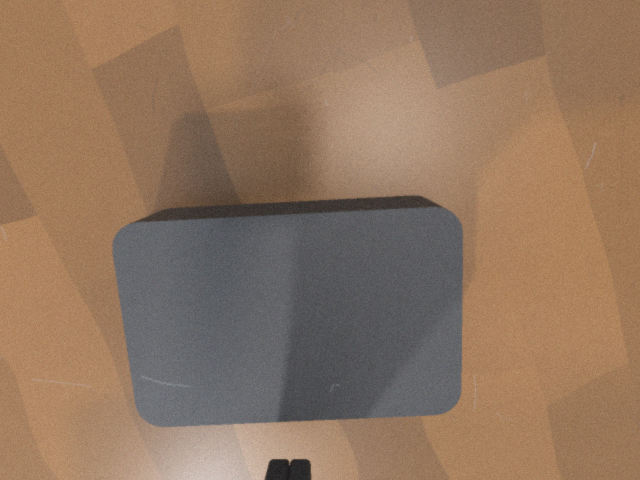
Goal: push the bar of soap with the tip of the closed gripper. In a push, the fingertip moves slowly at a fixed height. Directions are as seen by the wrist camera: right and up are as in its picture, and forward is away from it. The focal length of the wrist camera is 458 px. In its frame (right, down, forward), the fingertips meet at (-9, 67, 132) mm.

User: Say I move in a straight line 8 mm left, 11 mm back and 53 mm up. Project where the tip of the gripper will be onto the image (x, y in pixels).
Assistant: (257, 292)

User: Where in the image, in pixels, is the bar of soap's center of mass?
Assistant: (295, 305)

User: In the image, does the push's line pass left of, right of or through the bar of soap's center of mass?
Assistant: Left of it

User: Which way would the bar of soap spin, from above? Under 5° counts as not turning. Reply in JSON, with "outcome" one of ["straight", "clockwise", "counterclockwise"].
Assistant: {"outcome": "clockwise"}

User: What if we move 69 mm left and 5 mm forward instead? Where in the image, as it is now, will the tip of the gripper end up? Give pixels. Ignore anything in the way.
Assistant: (60, 463)

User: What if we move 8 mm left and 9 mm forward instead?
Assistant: (267, 457)

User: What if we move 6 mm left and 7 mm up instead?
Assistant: (269, 447)
